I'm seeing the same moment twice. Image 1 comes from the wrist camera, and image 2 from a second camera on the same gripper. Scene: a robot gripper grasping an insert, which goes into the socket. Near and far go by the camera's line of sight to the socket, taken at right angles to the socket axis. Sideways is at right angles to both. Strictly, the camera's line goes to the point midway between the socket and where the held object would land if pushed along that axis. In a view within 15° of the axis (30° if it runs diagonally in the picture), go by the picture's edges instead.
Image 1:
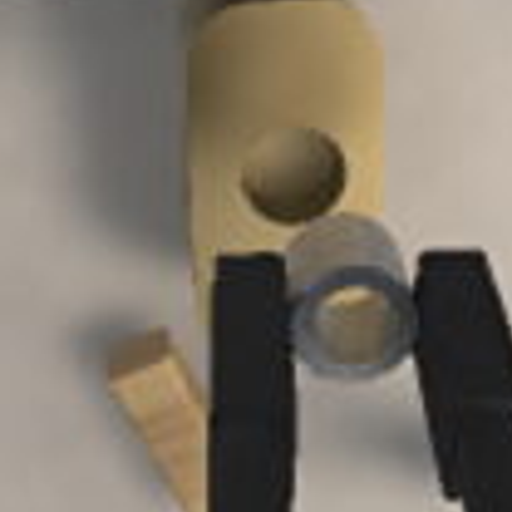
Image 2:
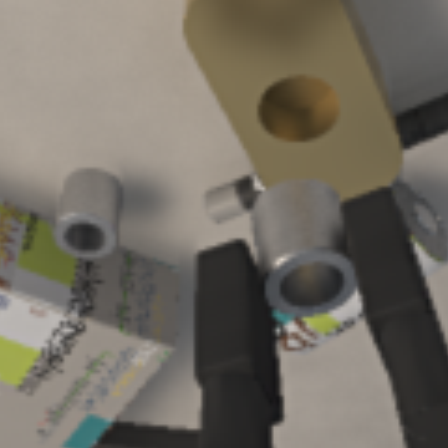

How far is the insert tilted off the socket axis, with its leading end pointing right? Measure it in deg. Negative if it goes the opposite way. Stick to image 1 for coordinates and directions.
+4

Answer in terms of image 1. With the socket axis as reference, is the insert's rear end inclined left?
Yes

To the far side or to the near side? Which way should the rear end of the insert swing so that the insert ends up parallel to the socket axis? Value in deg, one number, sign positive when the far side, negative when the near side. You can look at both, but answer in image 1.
+2

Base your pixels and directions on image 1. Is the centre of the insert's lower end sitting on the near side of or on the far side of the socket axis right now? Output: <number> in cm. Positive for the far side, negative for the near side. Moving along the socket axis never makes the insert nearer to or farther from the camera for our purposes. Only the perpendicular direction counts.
+0.22

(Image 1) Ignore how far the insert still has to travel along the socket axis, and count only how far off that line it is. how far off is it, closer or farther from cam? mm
farther, 2.2 mm

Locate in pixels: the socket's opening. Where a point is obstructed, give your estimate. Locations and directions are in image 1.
(294, 176)

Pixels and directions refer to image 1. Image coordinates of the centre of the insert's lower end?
(341, 268)

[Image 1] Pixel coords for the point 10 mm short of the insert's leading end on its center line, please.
(348, 300)

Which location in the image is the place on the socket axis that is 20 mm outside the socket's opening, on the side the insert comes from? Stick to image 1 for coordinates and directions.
(313, 224)

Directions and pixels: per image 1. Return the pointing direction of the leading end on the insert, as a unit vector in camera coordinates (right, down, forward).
[0.00, -0.19, 0.98]

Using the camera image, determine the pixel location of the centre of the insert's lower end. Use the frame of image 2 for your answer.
(297, 214)

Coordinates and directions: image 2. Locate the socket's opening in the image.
(299, 109)

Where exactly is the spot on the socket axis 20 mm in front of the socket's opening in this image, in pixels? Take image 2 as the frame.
(306, 172)

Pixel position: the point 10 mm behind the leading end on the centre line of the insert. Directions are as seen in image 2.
(305, 252)

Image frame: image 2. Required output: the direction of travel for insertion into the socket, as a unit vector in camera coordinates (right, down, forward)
[0.01, -0.50, 0.86]

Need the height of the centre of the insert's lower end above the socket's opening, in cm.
3.24 cm

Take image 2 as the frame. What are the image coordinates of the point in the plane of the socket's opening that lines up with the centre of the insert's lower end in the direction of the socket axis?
(287, 107)

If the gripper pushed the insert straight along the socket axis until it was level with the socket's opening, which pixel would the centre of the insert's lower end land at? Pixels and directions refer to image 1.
(307, 184)

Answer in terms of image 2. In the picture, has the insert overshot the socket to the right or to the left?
It has overshot to the left.

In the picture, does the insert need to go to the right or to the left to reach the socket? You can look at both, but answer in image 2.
It needs to go to the right.
